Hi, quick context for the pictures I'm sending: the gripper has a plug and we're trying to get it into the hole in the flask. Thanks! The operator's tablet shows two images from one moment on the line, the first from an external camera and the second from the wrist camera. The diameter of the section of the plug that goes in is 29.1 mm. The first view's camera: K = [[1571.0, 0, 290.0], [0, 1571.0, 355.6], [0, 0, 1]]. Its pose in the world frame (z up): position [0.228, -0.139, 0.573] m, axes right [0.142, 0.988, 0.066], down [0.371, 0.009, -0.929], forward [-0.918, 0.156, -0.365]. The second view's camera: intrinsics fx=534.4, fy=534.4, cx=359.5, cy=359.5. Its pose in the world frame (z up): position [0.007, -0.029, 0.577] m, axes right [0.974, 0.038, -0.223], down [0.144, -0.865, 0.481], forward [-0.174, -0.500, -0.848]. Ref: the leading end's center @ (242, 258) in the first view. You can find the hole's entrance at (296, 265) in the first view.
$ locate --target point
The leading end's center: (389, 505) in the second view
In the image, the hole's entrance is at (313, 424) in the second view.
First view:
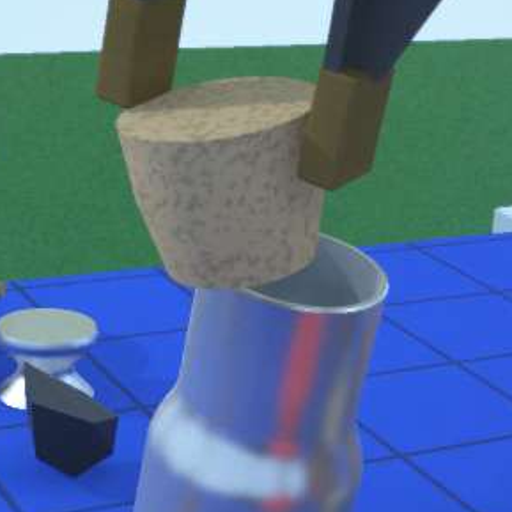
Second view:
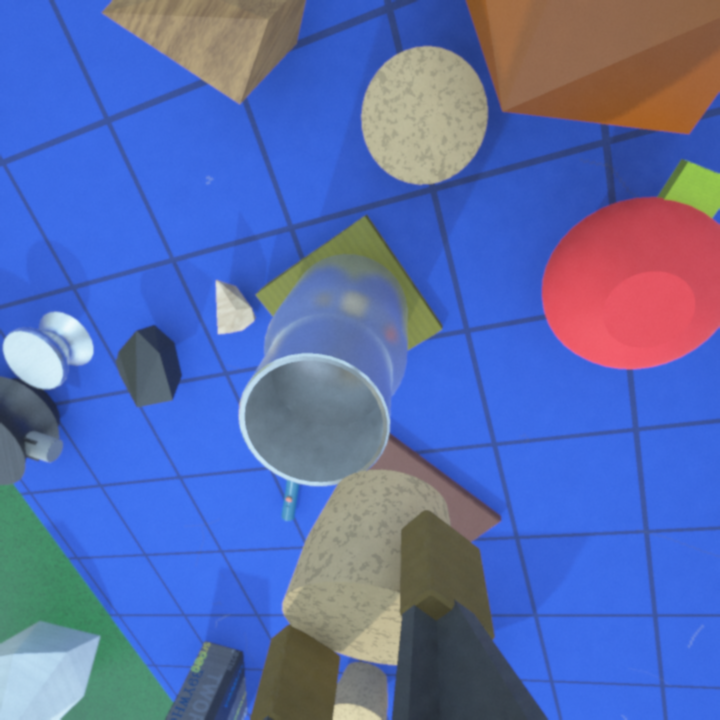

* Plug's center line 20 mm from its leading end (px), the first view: (222, 135)
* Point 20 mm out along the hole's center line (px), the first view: (320, 155)
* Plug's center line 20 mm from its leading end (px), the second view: (373, 602)
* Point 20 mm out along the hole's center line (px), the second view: (294, 482)
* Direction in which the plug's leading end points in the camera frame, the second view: [0.18, -0.65, 0.74]
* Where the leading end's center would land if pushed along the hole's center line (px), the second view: (391, 481)
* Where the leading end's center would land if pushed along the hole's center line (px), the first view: (232, 304)

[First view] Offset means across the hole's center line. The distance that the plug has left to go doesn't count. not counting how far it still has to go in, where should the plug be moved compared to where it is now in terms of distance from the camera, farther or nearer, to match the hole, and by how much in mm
farther, 19.5 mm

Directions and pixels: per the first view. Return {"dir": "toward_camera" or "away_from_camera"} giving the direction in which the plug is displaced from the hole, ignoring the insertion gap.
{"dir": "toward_camera"}

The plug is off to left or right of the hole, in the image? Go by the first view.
Left

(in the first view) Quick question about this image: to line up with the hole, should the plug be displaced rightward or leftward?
It should be displaced rightward.

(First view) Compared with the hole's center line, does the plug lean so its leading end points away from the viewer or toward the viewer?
Toward

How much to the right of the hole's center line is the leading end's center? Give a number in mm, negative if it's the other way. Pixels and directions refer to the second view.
+18.4
